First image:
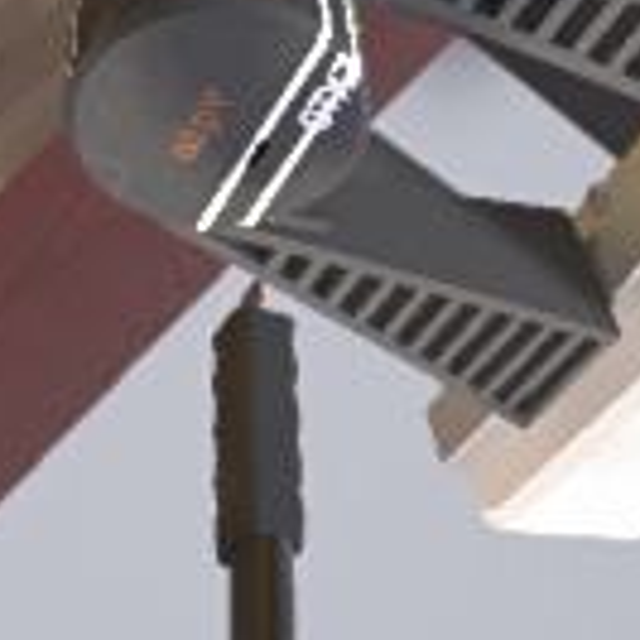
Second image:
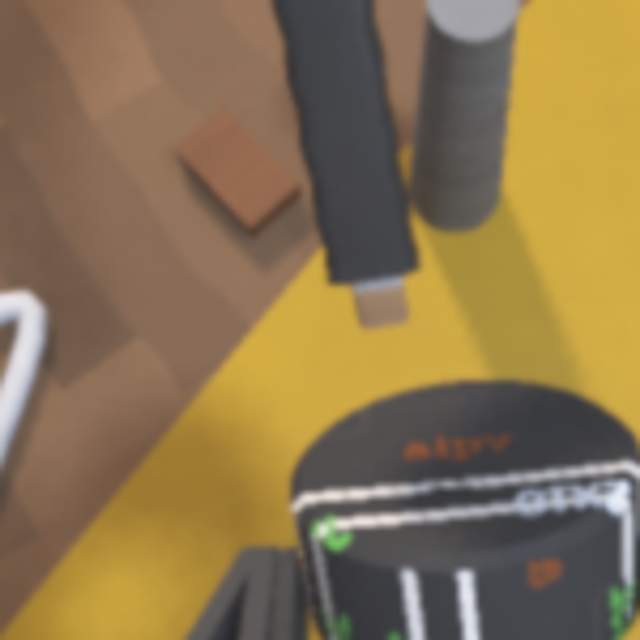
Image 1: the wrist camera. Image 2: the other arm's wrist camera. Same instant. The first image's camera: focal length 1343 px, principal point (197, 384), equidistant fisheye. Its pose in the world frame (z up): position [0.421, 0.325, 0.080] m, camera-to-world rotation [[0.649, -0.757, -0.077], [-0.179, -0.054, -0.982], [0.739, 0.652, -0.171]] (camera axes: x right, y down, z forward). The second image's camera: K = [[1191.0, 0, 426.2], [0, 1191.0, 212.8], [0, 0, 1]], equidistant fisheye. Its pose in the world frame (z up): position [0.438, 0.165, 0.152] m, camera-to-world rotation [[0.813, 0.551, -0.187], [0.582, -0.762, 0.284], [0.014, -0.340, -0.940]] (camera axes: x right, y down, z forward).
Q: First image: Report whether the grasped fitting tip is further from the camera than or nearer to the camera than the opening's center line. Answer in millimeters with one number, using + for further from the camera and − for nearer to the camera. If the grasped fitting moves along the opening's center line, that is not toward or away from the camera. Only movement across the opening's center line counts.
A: 3.6
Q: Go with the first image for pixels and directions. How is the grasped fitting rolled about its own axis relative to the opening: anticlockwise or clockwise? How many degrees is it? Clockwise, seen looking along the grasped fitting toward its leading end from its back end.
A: Hard to tell from this view: somewhere between 12° clockwise and 17° anticlockwise. I'd look again from closer, or from another side.
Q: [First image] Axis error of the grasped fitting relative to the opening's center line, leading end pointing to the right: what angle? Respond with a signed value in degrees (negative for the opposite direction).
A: 1
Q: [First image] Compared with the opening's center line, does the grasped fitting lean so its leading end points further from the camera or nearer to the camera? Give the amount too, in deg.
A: nearer, 3°
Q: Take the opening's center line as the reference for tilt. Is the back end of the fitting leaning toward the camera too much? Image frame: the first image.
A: No
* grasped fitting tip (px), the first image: (251, 289)
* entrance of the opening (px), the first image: (257, 153)
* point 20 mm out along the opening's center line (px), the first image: (266, 282)
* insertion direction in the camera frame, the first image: [-0.01, -0.78, 0.62]
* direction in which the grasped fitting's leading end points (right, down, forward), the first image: [0.00, -0.82, 0.57]
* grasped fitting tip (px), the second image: (385, 324)
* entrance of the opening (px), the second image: (449, 489)
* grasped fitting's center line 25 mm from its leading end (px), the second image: (331, 40)
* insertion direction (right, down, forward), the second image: [0.10, 0.94, 0.33]
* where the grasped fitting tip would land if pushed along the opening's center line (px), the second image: (406, 496)
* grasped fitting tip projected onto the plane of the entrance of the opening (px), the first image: (245, 177)
